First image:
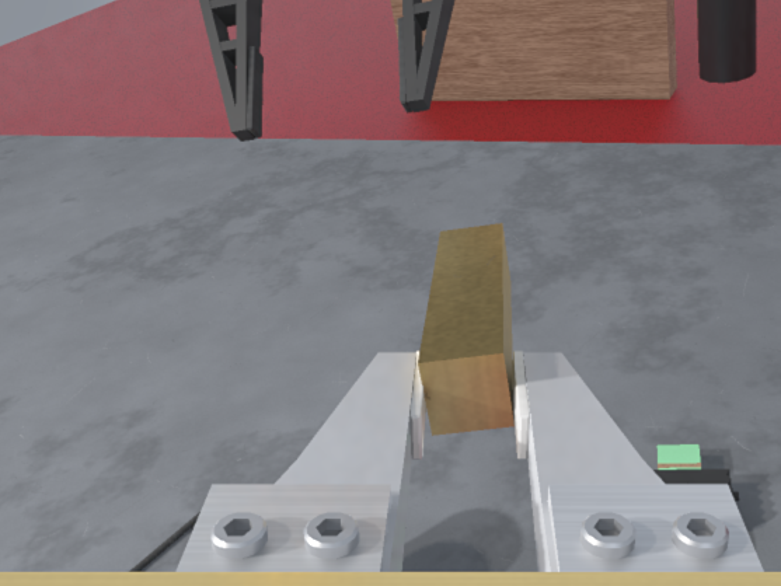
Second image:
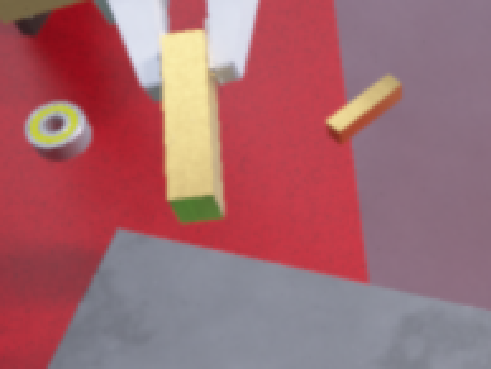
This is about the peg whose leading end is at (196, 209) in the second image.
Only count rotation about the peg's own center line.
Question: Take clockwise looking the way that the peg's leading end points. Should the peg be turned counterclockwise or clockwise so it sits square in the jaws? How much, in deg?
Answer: Clockwise, 9 degrees
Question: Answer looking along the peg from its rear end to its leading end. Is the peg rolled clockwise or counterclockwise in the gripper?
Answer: Counterclockwise
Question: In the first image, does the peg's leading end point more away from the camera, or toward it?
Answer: Away
